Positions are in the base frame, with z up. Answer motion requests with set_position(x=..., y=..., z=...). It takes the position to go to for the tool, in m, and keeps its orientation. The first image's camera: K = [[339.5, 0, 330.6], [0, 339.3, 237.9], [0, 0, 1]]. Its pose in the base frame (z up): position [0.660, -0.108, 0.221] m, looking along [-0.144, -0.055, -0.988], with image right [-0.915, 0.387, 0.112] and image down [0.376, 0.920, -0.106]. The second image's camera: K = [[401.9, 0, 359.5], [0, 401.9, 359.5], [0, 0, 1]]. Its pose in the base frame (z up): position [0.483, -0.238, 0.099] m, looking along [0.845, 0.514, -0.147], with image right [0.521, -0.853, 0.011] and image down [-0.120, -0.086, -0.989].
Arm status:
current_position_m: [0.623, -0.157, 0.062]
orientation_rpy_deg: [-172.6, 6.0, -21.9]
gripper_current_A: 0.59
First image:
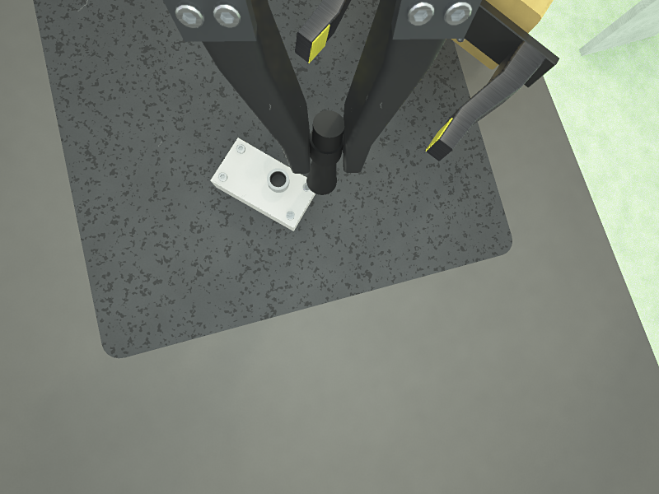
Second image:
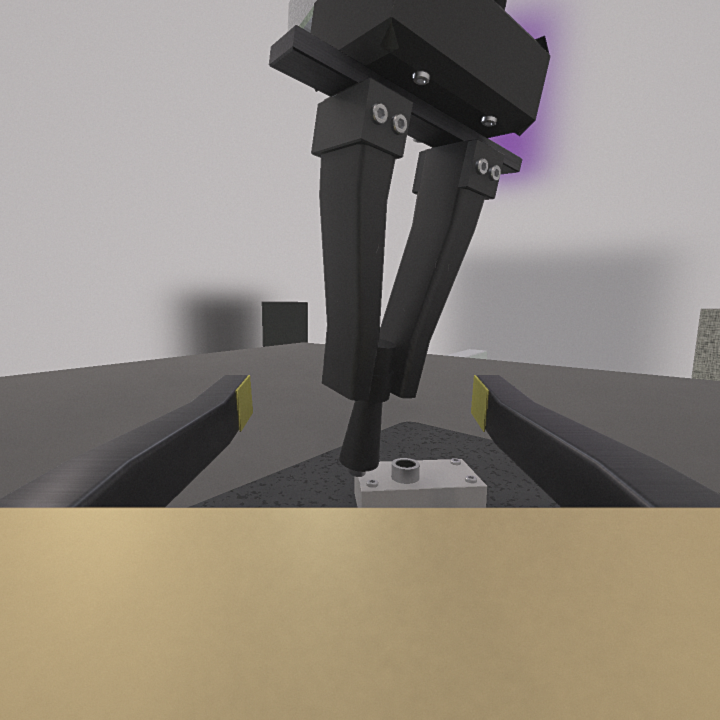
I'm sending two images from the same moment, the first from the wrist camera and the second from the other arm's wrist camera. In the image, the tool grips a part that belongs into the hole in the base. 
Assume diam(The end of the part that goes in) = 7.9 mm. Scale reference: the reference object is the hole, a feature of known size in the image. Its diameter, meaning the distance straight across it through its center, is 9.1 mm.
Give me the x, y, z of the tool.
[0.623, -0.157, 0.062]

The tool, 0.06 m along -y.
set_position(x=0.623, y=-0.217, z=0.062)

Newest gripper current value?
0.59 A
